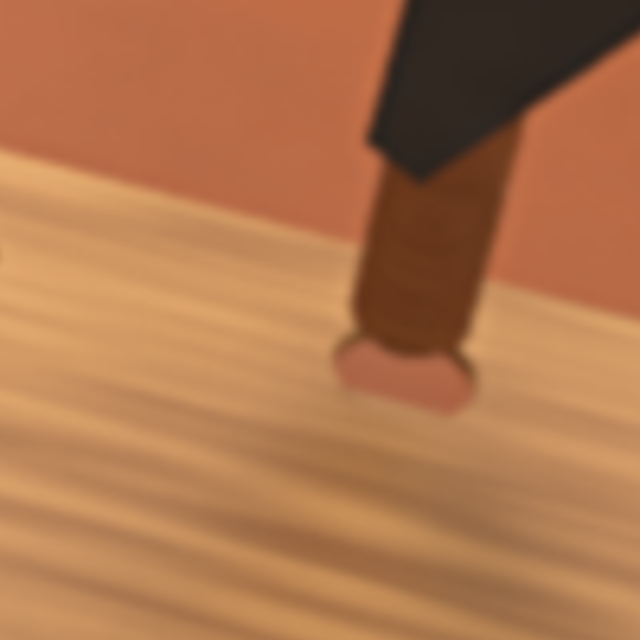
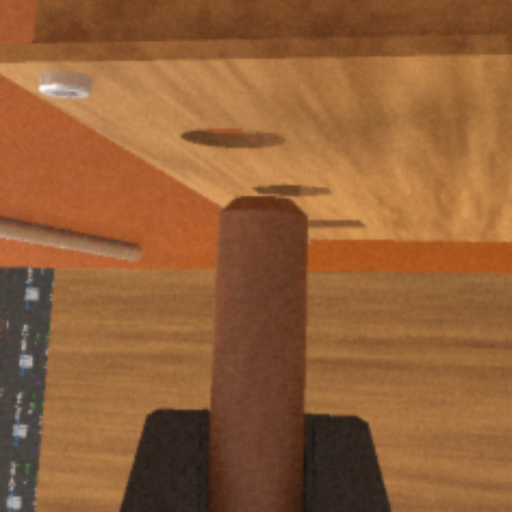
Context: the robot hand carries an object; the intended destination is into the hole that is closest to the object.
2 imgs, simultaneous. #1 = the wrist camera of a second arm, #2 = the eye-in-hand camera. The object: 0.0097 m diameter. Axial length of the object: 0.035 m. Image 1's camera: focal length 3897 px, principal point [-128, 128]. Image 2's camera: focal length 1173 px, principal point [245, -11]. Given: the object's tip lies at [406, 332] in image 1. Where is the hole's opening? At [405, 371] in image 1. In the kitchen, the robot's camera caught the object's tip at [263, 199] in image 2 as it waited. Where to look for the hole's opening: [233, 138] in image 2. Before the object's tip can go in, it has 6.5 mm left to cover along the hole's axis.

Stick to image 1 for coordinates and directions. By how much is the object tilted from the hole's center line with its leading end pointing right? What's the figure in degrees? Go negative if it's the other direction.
0

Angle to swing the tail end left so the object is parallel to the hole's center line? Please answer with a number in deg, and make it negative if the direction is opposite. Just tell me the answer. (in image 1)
0

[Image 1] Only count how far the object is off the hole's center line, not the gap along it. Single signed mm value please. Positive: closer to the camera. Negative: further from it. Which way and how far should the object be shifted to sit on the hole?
-3.4

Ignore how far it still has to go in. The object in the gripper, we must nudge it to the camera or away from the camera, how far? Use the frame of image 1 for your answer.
Away from the camera, 3.4 mm.

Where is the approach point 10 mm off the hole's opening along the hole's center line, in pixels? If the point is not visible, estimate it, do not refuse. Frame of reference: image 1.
[429, 273]

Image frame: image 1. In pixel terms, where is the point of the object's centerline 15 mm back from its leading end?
[443, 179]

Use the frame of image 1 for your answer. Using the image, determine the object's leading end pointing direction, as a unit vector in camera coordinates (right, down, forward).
[-0.11, 0.80, 0.60]

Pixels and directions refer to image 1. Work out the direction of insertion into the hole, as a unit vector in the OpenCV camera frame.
[-0.11, 0.80, 0.60]

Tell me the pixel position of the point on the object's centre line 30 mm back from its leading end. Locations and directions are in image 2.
[254, 502]

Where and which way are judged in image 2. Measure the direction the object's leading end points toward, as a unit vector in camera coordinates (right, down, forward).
[0.03, -0.95, 0.30]

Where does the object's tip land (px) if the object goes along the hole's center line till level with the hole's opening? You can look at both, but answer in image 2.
[265, 139]

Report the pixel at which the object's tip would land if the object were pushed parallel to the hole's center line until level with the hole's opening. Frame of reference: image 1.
[390, 395]

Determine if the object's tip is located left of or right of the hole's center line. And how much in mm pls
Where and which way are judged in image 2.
right, 3.5 mm

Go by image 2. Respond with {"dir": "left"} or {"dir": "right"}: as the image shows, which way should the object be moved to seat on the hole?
{"dir": "left"}
